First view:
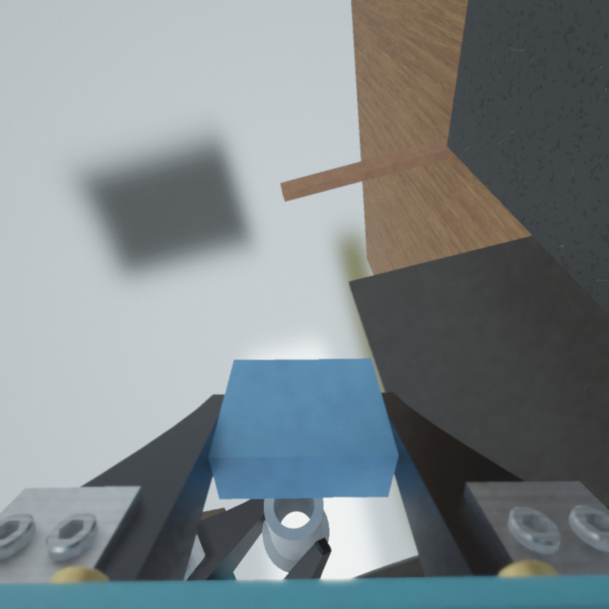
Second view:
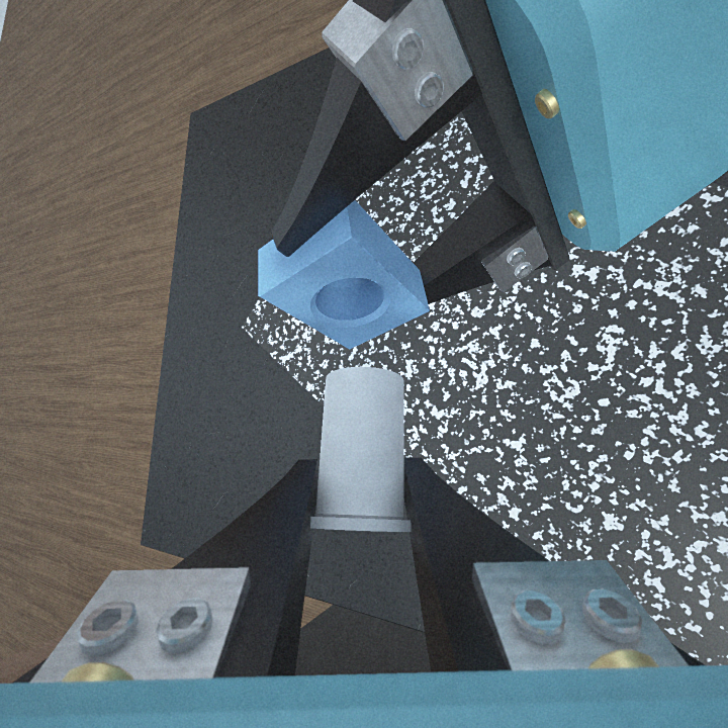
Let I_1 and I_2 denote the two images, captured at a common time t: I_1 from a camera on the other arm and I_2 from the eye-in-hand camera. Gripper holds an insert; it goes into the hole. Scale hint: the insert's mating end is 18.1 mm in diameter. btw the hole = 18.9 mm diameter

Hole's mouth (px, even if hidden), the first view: (303, 441)
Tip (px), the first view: (293, 503)
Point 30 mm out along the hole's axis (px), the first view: (304, 501)
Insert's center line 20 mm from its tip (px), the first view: (295, 522)
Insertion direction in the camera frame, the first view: [0.00, -0.85, -0.53]
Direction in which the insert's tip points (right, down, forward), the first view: [0.00, -0.73, -0.68]
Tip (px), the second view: (364, 380)
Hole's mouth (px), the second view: (350, 304)
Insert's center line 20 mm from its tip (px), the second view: (361, 468)
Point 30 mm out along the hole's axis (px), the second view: (364, 406)
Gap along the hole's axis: 25 mm
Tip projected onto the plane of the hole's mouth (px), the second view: (352, 294)
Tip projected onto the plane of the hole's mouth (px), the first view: (291, 452)

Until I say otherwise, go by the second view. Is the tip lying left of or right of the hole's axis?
Right

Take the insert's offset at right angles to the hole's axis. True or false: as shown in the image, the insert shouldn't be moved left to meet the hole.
False

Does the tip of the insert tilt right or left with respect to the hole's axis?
Right

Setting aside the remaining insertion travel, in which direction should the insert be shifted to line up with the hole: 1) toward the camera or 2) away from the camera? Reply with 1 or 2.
2

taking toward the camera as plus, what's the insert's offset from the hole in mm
+4 mm

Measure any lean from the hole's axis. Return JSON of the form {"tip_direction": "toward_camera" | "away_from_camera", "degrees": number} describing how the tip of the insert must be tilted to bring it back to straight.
{"tip_direction": "away_from_camera", "degrees": 6}

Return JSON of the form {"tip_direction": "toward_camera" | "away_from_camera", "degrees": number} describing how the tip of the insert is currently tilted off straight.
{"tip_direction": "toward_camera", "degrees": 6}

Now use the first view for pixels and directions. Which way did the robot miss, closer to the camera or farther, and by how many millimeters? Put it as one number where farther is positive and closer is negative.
-3 mm

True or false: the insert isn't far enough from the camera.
True
